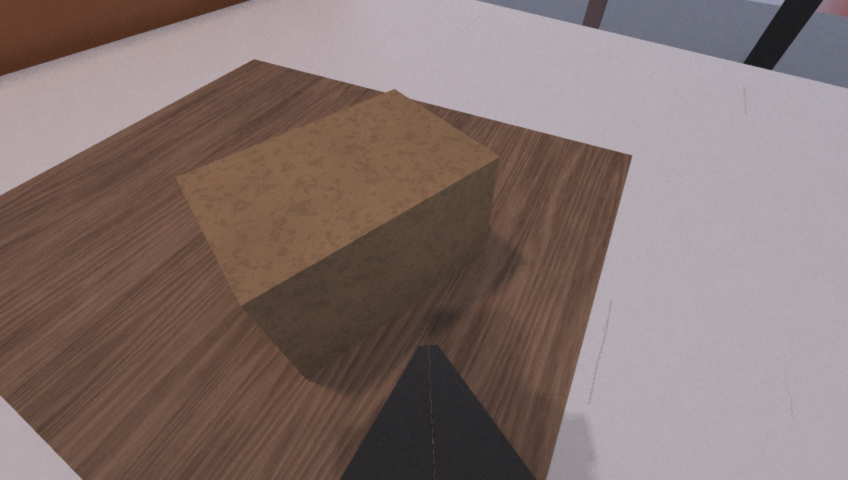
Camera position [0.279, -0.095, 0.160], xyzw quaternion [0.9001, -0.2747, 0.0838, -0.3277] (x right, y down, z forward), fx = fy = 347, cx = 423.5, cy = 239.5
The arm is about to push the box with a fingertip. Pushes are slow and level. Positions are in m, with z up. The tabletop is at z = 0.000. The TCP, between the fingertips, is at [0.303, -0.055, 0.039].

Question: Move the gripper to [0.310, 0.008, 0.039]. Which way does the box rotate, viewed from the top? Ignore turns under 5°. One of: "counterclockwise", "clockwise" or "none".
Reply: none
